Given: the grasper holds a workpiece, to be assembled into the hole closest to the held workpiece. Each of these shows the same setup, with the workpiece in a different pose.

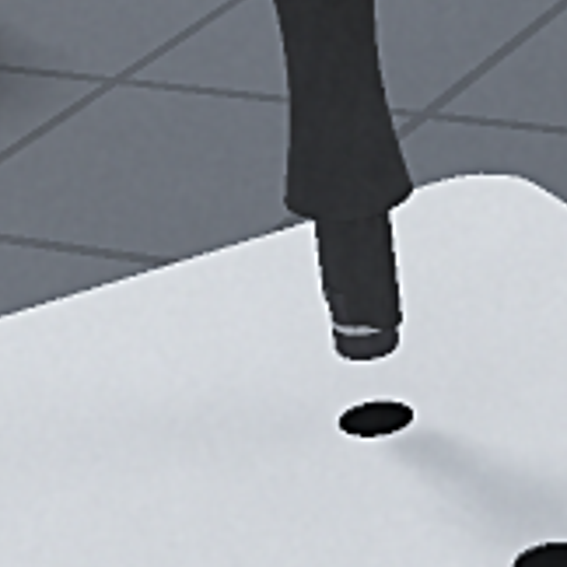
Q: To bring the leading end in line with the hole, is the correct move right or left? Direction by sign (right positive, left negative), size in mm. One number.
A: 0.0
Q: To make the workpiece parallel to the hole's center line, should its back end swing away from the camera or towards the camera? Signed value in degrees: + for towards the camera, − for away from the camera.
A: 0
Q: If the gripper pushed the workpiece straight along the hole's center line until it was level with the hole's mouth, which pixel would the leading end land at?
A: (376, 418)
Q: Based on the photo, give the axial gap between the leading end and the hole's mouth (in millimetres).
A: 8.9

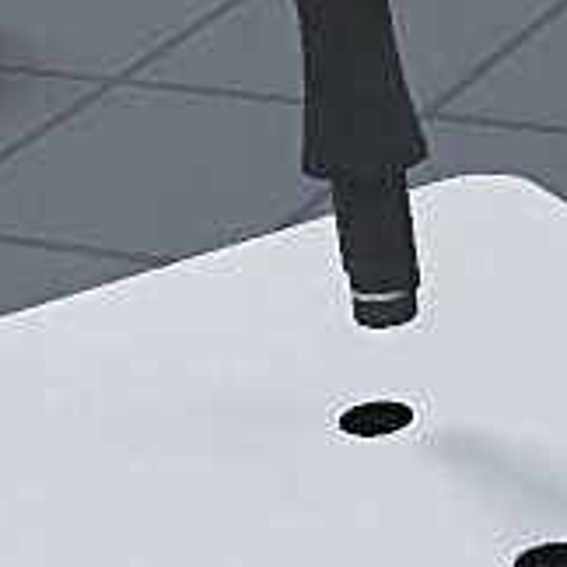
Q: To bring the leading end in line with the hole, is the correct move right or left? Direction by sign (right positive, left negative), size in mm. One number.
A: -2.5
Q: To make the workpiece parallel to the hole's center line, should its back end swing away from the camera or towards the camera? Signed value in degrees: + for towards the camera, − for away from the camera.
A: +5
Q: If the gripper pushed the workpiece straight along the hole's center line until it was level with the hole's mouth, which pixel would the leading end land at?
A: (398, 411)
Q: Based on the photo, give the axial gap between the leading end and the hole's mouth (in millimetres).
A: 11.7

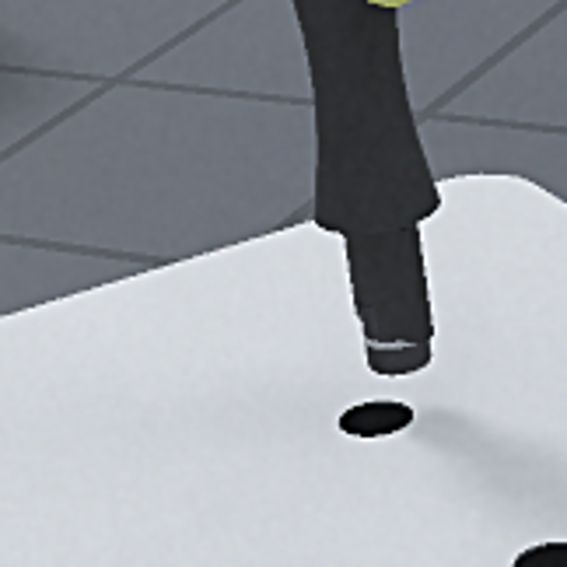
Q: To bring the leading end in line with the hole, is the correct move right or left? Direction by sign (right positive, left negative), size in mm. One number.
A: -3.4
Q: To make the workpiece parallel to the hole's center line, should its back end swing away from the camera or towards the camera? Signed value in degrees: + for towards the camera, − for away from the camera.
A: +2
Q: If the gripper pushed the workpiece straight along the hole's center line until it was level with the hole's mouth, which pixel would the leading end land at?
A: (405, 407)
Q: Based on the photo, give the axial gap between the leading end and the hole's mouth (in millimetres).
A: 5.7

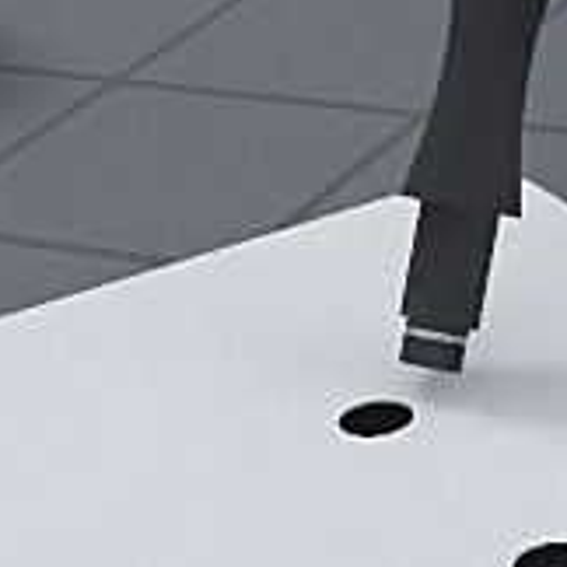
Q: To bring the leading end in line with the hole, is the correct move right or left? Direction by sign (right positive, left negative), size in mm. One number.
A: -6.6
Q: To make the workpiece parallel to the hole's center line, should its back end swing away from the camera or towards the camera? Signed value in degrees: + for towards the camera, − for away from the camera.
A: +25
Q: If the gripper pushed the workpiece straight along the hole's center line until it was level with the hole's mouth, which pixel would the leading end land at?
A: (431, 385)
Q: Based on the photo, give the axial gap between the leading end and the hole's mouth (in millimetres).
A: 2.2

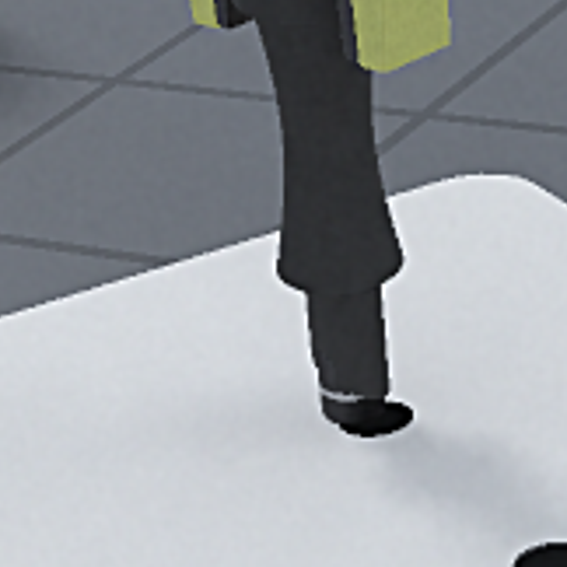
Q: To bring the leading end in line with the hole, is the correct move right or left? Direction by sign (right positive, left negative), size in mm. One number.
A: +2.3
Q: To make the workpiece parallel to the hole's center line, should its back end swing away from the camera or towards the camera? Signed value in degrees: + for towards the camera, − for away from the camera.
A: -3
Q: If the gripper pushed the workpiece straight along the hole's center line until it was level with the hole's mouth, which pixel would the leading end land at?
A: (354, 412)
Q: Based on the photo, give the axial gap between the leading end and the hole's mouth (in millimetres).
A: 0.4

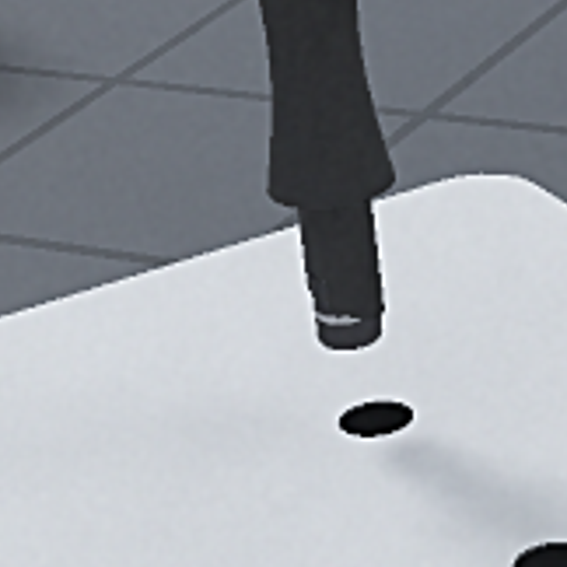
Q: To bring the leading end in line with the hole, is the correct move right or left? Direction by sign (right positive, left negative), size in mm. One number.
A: +1.7
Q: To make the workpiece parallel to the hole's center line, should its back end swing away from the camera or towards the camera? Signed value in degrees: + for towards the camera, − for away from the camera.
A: 0
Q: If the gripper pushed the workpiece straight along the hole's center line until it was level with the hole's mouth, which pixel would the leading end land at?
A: (361, 422)
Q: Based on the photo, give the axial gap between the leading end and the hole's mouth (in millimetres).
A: 10.6

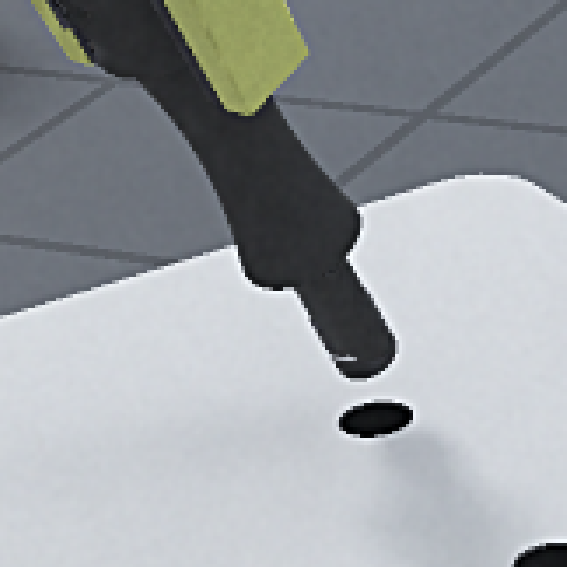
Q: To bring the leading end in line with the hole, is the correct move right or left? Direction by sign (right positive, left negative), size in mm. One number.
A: 0.0
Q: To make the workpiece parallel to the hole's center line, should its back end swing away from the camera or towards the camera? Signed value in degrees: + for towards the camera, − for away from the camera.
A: -16
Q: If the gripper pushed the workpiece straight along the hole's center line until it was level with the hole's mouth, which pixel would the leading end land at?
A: (376, 418)
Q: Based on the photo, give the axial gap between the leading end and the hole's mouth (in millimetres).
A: 7.6

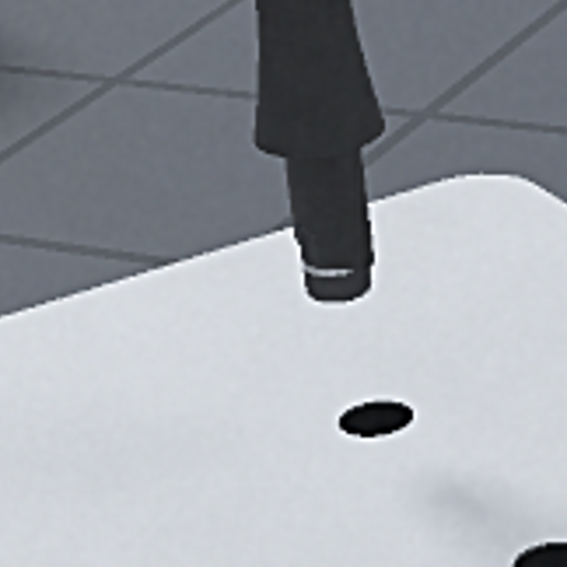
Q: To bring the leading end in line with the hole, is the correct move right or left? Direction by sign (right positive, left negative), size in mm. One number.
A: +2.2
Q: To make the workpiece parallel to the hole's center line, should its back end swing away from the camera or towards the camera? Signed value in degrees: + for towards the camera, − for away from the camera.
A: 0
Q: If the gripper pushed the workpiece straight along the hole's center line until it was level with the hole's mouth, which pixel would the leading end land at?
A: (357, 438)
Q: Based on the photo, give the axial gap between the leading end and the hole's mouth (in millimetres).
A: 18.1
